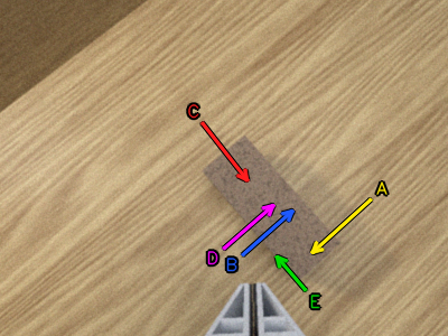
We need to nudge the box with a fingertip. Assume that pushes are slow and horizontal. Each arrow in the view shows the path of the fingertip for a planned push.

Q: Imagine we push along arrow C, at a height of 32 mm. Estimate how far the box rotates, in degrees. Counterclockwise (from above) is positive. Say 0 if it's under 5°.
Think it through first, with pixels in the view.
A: The push goes from (202, 123) to (247, 179).
In the view, it goes mostly down.
The center of mass is at (268, 208).
The push's line passes through the center of mass.
Pushing down, through the center of mass, slides it with almost no turn.
Answer: 0
